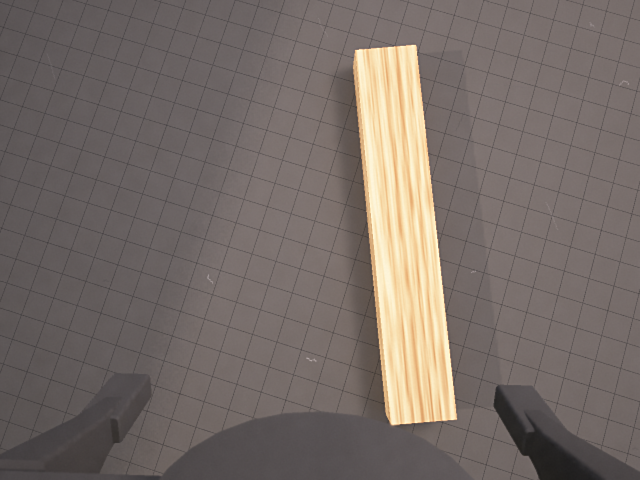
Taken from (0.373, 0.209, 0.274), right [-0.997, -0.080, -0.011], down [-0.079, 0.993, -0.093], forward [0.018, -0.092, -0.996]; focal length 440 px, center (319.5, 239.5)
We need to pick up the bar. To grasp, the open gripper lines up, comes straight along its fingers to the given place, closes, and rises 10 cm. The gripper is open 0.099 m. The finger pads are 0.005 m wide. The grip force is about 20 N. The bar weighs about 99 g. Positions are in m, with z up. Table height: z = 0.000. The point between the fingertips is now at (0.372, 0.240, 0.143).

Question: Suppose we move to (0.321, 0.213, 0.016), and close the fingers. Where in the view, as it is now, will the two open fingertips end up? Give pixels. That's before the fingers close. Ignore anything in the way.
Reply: (328, 294) and (499, 298)

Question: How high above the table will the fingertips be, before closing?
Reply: 0.016 m

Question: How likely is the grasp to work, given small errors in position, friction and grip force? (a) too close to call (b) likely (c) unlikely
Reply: b

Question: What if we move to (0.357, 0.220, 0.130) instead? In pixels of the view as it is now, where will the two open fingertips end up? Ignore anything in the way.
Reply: (219, 315) and (527, 324)
